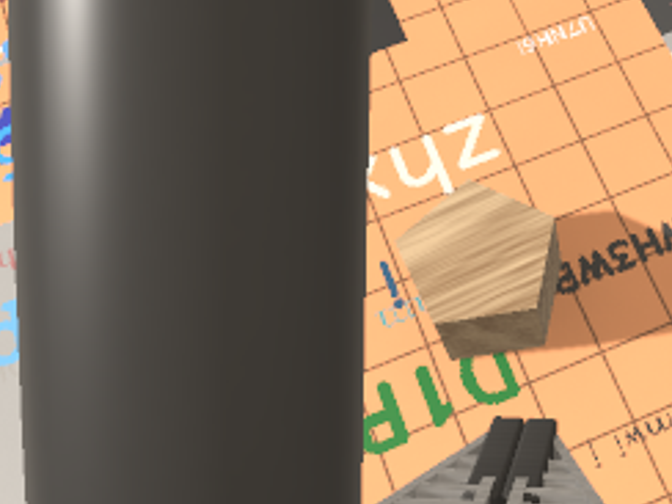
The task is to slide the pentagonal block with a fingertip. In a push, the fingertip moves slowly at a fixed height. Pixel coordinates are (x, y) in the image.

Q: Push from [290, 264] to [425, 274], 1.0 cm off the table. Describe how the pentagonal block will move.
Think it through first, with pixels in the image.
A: In the image, it goes mostly right.
The center of mass is at [484, 274].
The push's line passes through the center of mass.
Pushing right, through the center of mass, slides it with almost no turn.
Answer: It slides along with almost no turn.
